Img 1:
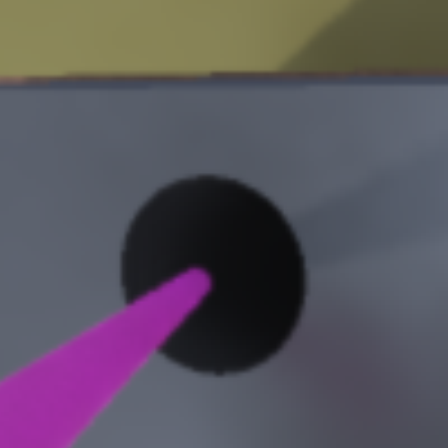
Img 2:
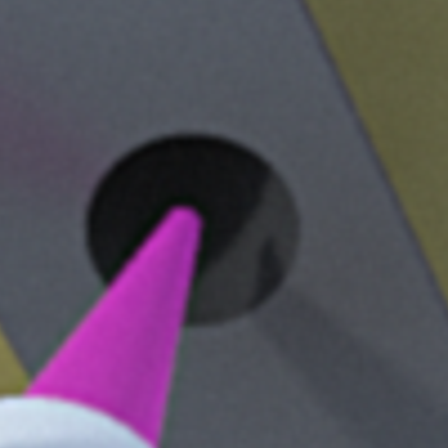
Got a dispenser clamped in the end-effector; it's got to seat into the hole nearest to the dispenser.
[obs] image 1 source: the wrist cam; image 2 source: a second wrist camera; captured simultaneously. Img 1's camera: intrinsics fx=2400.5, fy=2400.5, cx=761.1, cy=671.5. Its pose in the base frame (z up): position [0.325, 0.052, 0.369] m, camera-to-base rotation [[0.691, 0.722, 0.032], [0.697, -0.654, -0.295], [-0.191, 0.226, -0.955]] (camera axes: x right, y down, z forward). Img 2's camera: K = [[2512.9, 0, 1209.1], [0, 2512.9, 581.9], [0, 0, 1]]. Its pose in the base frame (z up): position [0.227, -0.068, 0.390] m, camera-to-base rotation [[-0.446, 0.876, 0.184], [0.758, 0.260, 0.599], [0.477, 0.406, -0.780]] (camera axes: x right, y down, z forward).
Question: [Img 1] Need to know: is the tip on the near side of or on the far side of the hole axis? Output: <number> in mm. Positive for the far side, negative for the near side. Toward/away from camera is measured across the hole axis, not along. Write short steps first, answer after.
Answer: Img 1: tip at (198, 281), hole at (212, 276)
Img 2: tip at (184, 222), hole at (194, 231)
Let g be the gap along the axis, d the offset away from img 1's camera, and s the offset downward in img 1
s ≈ 0.2 mm
In img 1 it looks 1.3 mm out along the axis: 0.41 g + 0.91 d = 1.3
In img 2 it looks -0.9 mm out along the axis: 0.32 g - 0.94 d + 0.13 s = -0.9
Solving: g = 0.6 mm, d = 1.2 mm
Final answer: 1.2

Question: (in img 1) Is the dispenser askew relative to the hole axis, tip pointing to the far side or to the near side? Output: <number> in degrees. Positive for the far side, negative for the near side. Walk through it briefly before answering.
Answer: Tip at (198, 281)
20 mm back along its center line: (81, 376)
If it were straight, that would be at (86, 300)
The difference has a component of 27.0 px to the far side
At about 12.21 px/mm, that's 27.0 / 12.21 = 2.2 mm
Its tail end leans asin(2.2 / 20) = 6° that way, so its tip points to the near side
Final answer: -6

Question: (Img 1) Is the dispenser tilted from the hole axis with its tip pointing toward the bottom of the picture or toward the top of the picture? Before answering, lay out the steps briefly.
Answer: Tip at (198, 281)
20 mm back along its center line: (81, 376)
If it were straight, that would be at (86, 300)
The difference has a component of 74.9 px toward the bottom of the picture
At about 13.54 px/mm, that's 74.9 / 13.54 = 5.5 mm
Its tail end leans asin(5.5 / 20) = 16° that way, so its tip points toward the top of the picture
Final answer: Up

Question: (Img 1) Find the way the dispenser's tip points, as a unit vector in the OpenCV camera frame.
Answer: [0.24, -0.50, 0.83]

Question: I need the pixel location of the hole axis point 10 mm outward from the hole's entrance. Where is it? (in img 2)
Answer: (215, 269)

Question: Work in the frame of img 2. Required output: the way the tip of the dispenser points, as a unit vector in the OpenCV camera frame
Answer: [-0.19, -0.46, 0.86]

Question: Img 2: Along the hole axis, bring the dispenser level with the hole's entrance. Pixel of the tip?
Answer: (183, 221)

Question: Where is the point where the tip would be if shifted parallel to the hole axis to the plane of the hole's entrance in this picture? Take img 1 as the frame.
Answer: (200, 281)
